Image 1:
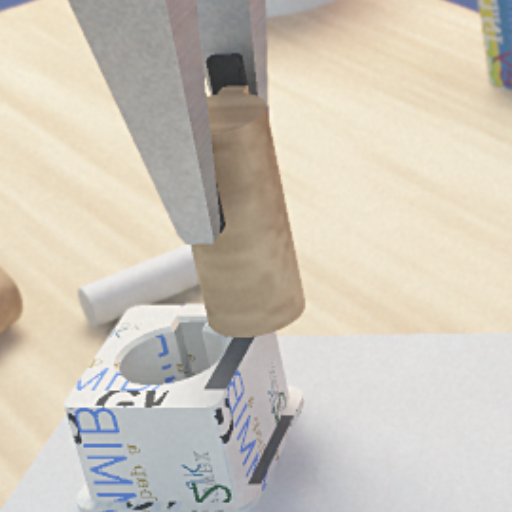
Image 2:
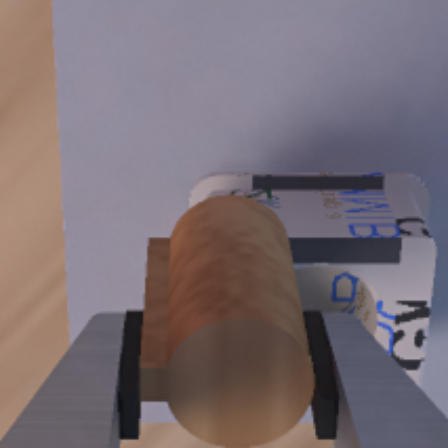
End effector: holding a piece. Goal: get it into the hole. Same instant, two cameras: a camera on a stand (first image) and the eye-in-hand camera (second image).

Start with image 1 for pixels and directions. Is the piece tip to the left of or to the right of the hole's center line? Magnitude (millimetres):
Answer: 13.6 mm right
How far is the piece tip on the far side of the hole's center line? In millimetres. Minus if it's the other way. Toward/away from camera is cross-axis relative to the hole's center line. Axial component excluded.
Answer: 6.2
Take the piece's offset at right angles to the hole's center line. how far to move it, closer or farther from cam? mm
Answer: closer, 6.2 mm
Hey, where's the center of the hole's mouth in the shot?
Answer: (170, 353)
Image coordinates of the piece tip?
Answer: (257, 311)
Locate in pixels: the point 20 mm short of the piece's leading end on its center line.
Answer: (231, 192)
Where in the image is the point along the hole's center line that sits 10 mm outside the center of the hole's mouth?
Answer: (156, 294)
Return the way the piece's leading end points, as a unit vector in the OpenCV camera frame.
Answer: [0.13, 0.88, 0.46]
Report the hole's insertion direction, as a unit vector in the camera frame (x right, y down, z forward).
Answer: [0.13, 0.88, 0.46]
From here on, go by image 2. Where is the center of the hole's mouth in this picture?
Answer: (317, 323)
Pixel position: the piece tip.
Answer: (228, 252)
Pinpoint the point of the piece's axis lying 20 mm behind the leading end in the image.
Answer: (234, 327)
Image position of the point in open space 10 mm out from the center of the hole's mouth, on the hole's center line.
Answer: (325, 362)
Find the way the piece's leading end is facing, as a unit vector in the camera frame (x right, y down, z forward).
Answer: [0.00, -0.48, 0.88]
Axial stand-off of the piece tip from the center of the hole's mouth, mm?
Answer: 0.1 mm
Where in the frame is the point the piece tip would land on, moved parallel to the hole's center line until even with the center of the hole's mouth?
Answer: (228, 251)
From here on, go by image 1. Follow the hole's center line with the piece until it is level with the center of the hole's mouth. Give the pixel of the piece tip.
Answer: (257, 312)
